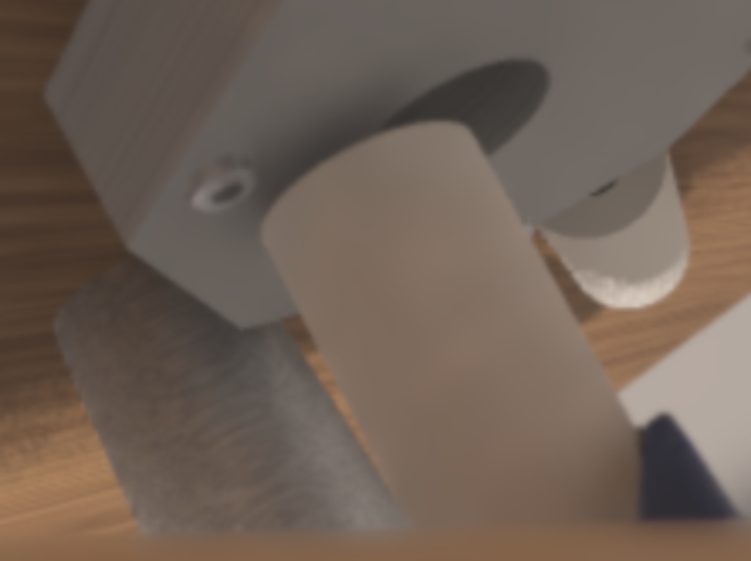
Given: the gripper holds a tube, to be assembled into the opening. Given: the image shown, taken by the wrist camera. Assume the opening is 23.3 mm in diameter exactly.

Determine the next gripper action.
Swing the tube's rear end 2 degrees to the right, pivoting on its tip. Shift the tube 9.8 mm to the right and 6.7 mm further from the camera. Then slide it straight in.
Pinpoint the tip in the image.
[370, 190]
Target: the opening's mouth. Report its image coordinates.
[451, 133]
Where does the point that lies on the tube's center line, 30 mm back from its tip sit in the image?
[516, 464]
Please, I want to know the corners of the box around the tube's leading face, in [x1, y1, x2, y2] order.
[261, 122, 472, 253]
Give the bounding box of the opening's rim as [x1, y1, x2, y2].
[349, 59, 549, 200]
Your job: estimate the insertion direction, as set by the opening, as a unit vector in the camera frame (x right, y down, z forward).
[-0.51, -0.84, 0.18]
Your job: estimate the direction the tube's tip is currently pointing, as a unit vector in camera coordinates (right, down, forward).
[-0.48, -0.86, 0.17]
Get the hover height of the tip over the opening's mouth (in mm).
3.5 mm
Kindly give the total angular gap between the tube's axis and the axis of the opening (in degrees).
2 degrees
